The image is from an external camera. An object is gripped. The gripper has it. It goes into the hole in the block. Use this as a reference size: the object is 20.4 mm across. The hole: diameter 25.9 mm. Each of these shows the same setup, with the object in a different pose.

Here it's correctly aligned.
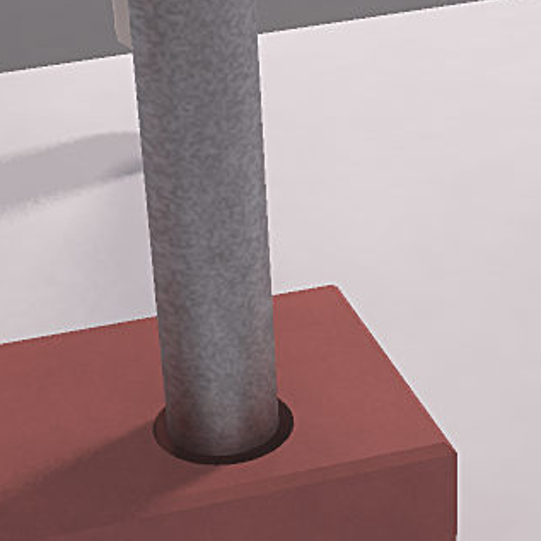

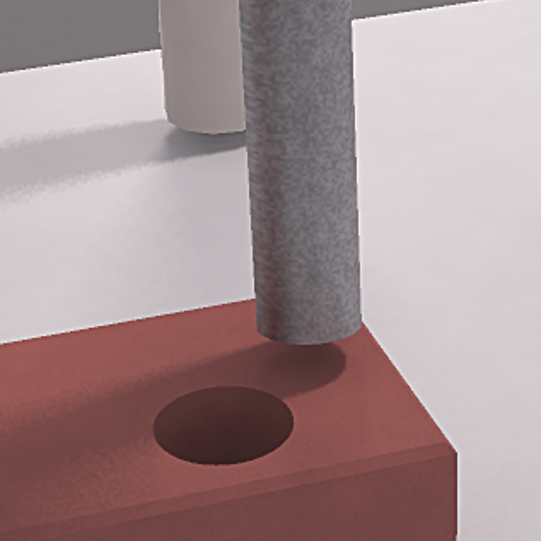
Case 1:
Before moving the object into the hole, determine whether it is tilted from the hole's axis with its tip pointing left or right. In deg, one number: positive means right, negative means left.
0

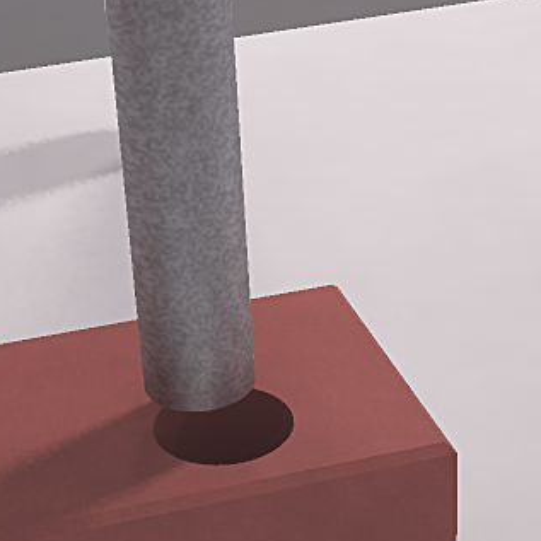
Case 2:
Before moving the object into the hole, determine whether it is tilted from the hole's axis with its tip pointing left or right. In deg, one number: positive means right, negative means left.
0

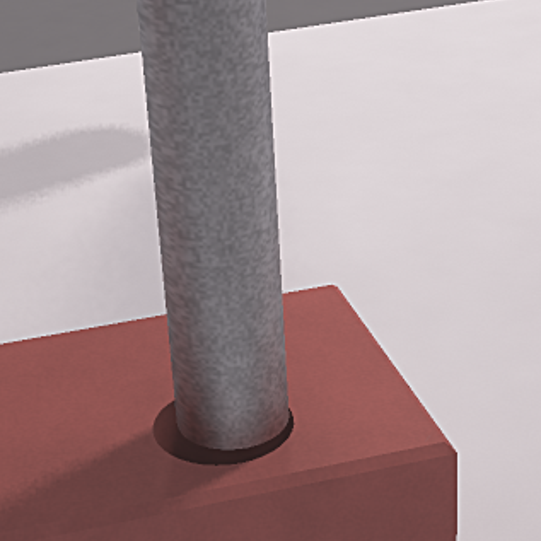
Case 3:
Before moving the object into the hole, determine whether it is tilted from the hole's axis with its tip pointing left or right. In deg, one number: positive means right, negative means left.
0
